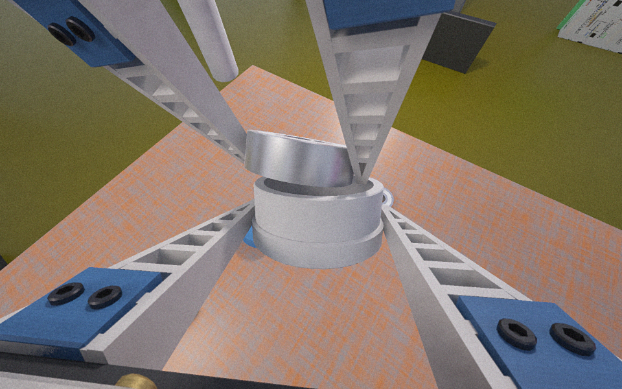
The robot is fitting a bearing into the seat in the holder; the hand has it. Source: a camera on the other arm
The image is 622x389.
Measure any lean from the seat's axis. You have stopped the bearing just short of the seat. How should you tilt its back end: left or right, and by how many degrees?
Left, 9°

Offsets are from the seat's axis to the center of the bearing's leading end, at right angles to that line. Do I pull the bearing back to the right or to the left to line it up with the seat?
right

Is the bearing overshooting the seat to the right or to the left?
left
